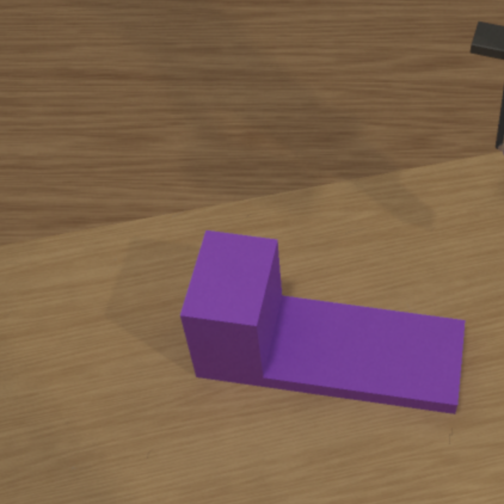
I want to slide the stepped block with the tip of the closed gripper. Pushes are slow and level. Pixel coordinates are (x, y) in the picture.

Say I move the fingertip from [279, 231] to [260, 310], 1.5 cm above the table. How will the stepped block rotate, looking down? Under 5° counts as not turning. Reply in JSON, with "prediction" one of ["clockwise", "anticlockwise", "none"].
{"prediction": "anticlockwise"}

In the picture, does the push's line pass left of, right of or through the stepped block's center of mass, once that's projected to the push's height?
Left of it

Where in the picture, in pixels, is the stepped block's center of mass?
[278, 324]
